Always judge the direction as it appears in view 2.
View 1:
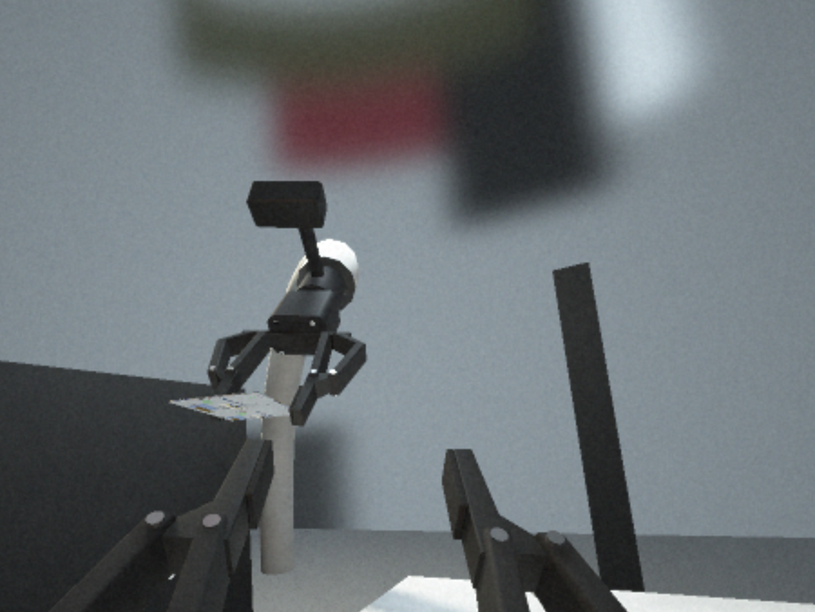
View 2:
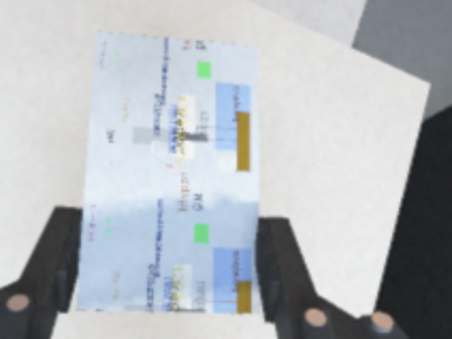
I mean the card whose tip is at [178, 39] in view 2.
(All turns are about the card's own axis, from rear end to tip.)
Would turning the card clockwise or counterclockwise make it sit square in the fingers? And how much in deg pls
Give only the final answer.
counterclockwise, 8 deg
